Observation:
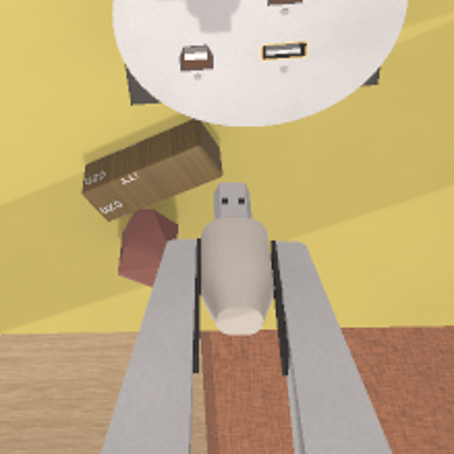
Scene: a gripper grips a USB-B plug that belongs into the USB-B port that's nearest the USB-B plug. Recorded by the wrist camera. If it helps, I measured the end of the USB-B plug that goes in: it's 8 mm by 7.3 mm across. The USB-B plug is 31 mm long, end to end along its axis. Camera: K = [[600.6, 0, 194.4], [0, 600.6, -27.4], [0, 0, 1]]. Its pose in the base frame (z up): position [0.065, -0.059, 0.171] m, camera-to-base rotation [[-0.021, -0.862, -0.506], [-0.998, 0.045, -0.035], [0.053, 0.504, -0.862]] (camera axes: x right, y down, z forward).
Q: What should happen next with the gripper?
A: Swing the USB-B plug's rear end 3° right and 6° away from the camera, pivoting on its tip. Turn it 3° counterclockwise, as seen from its rear end. Move the USB-B plug 5.1 mm left and 6.9 mm toward the camera. Then slide it straight in.

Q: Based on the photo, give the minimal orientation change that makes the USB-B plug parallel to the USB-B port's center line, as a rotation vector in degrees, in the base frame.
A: [3, -6, 0]

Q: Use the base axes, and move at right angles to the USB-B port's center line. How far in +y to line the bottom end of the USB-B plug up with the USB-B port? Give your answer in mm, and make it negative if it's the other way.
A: 5.6

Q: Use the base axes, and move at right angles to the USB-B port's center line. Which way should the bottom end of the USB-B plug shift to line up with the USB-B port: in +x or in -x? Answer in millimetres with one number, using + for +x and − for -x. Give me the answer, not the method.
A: 6.5

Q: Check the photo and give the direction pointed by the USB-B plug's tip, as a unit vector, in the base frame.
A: [-0.10, -0.06, -0.99]
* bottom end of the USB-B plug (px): (231, 194)
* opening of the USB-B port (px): (196, 58)
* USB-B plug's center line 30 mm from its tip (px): (239, 318)
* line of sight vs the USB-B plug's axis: 45°
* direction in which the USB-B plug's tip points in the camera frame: [0.01, -0.41, 0.91]
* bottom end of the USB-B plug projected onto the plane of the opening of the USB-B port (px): (216, 75)
